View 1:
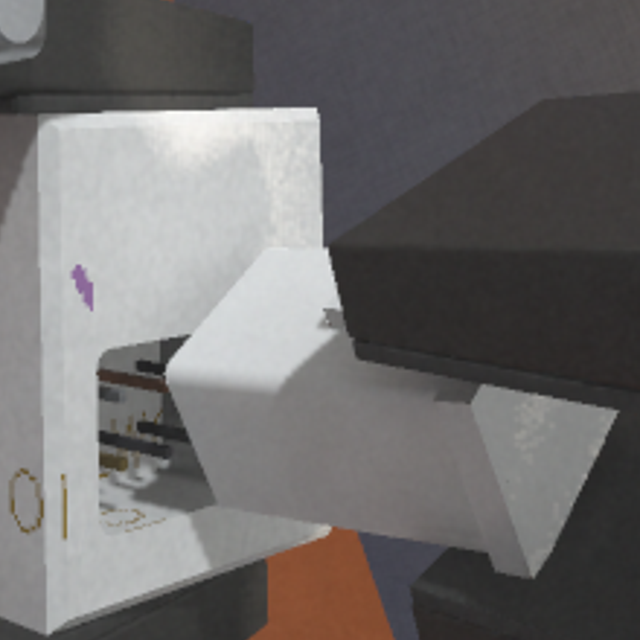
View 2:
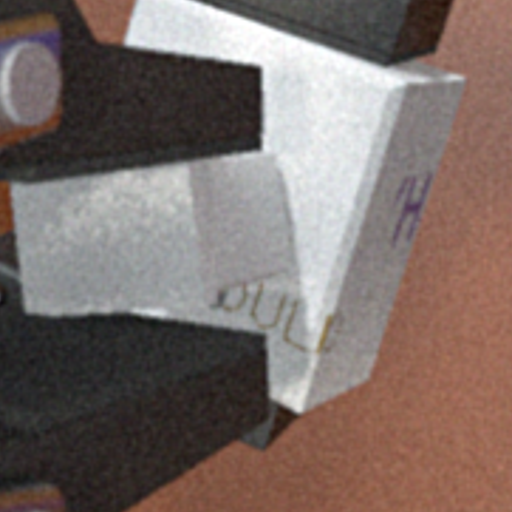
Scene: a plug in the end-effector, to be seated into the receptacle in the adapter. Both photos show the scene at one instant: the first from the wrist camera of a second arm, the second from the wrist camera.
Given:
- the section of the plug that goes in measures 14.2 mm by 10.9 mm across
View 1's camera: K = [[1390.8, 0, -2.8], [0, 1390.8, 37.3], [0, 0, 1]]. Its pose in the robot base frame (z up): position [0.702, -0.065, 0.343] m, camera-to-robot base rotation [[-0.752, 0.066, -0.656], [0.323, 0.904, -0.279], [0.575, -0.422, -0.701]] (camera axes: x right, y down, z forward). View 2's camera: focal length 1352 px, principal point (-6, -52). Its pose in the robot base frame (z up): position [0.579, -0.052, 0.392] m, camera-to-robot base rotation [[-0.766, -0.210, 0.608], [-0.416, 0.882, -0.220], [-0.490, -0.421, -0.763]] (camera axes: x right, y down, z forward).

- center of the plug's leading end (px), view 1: (244, 373)
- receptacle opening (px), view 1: (178, 425)
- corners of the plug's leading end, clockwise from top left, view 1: (267, 241), (320, 375), (218, 515), (157, 370)
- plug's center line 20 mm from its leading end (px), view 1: (549, 399)
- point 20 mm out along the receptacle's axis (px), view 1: (465, 486)
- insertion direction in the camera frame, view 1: [-0.65, 0.05, 0.75]
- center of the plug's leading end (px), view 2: (210, 214)
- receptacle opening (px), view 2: (172, 223)
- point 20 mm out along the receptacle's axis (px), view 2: (47, 248)
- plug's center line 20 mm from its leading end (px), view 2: (104, 235)
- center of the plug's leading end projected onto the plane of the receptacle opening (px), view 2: (220, 212)
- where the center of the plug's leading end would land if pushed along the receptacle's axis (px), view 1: (221, 369)
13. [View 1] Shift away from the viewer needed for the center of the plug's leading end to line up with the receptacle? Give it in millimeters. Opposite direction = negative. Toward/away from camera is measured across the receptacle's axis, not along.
-3
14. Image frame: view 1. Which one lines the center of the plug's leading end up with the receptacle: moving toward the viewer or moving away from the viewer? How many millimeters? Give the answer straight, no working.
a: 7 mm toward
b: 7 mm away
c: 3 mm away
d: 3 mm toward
d
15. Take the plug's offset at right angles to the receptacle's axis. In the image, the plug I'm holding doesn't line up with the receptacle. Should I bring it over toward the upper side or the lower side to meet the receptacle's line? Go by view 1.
lower
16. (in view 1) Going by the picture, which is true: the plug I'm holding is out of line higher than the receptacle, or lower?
higher
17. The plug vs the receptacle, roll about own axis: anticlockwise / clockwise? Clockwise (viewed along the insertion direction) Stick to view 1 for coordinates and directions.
anticlockwise
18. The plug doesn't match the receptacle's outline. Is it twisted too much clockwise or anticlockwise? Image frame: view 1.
anticlockwise
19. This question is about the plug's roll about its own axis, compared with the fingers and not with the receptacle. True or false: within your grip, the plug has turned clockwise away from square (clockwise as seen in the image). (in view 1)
False
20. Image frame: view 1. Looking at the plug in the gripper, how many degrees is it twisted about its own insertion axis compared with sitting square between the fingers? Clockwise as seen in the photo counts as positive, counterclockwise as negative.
-8.7°
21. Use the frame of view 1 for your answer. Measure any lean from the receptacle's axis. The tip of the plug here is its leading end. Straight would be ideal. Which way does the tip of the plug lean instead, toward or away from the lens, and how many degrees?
Toward the lens, 3.3°
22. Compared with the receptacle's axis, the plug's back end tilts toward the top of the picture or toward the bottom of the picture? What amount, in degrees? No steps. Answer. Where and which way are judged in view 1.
up, 3.9 degrees
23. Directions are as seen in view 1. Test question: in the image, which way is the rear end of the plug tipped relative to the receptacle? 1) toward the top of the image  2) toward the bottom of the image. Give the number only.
1
